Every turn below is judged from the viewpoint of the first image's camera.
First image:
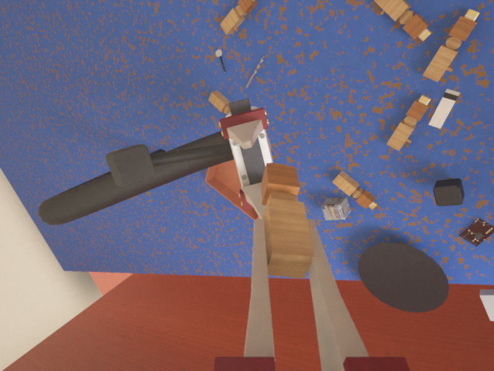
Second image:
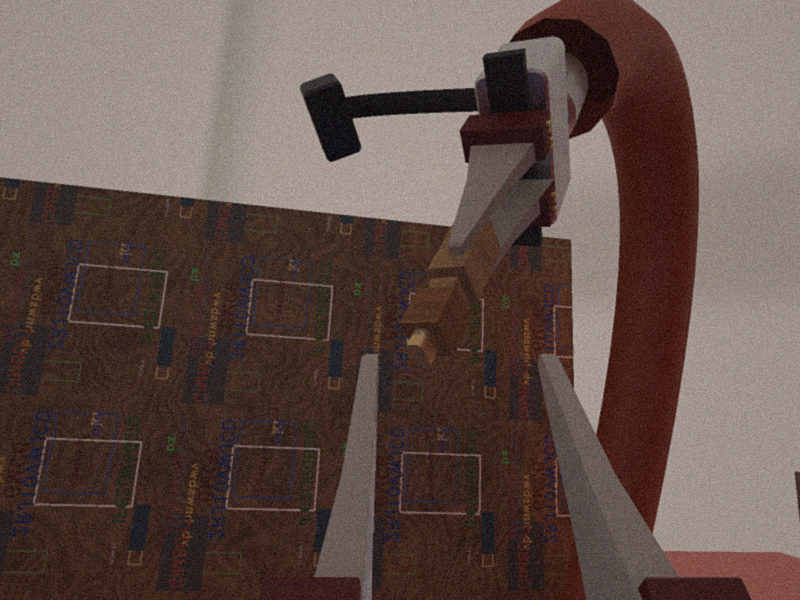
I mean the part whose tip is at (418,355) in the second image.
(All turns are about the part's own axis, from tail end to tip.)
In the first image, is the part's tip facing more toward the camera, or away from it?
Away
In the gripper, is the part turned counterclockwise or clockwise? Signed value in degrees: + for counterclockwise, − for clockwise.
-10
